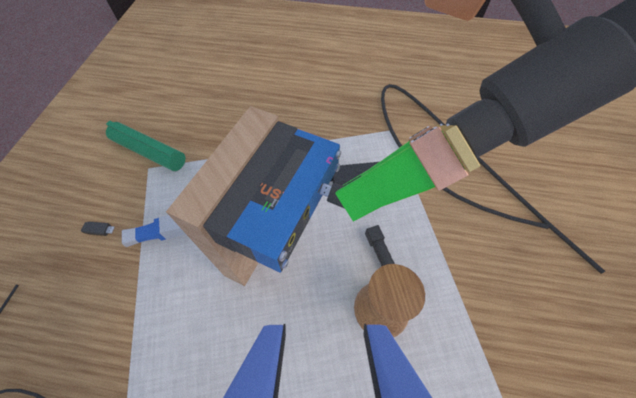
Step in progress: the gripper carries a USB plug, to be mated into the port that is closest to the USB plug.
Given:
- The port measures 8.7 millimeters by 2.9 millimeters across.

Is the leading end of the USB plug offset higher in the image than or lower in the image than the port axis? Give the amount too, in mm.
0.0 mm
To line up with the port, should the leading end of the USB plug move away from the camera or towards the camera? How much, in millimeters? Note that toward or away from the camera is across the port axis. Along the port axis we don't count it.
Hard to tell from this view: somewhere between 10.0 mm towards and 4.0 mm away. A closer look or another angle would help.
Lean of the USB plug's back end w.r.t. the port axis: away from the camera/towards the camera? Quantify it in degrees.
0°
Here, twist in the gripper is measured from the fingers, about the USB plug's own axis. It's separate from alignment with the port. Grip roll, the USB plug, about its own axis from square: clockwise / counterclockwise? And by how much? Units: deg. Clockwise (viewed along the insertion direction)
Can't tell exactly from this view: somewhere between 31° clockwise and 9° counterclockwise. I'd look again from closer, or from another side.
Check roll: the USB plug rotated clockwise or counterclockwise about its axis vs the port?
counterclockwise
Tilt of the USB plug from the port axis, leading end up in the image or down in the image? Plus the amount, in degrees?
0°
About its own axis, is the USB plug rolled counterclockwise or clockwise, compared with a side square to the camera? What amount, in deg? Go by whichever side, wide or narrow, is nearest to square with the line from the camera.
Hard to tell from this view: somewhere between 4° clockwise and 36° counterclockwise. A closer look or another angle would help.
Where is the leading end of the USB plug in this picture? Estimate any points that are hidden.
(321, 188)
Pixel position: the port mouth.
(320, 187)
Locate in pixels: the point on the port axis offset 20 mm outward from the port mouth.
(346, 198)
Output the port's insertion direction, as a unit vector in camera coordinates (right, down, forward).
[-0.90, -0.37, 0.22]
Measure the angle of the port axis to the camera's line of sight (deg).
77°
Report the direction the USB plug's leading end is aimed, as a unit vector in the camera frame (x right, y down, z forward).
[-0.90, -0.37, 0.23]
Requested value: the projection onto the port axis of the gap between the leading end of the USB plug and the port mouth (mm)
1.0 mm
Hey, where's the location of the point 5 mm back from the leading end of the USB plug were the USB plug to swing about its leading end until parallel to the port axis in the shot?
(328, 191)
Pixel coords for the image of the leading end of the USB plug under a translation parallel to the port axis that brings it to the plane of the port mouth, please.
(320, 187)
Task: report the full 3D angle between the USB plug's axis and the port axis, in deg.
0°
